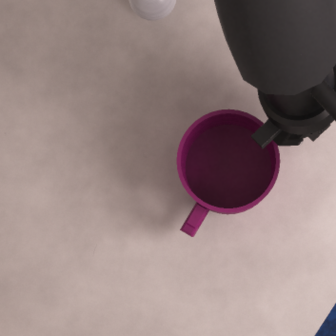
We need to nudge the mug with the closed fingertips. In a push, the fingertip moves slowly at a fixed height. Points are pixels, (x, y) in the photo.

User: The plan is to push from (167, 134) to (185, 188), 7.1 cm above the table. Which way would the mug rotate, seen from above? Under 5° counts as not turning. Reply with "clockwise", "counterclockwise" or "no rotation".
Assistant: counterclockwise
